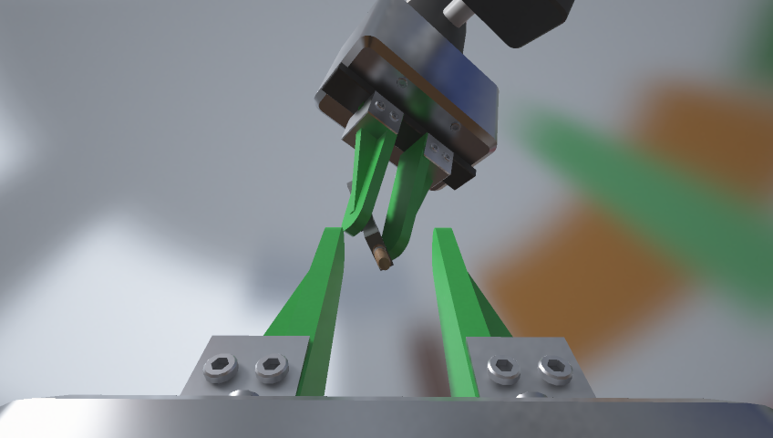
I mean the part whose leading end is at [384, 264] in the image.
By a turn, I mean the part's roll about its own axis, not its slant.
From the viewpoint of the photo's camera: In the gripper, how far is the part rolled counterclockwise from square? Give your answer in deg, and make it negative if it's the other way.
-30
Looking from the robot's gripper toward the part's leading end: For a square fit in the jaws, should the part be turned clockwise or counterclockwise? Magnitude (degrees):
30° clockwise
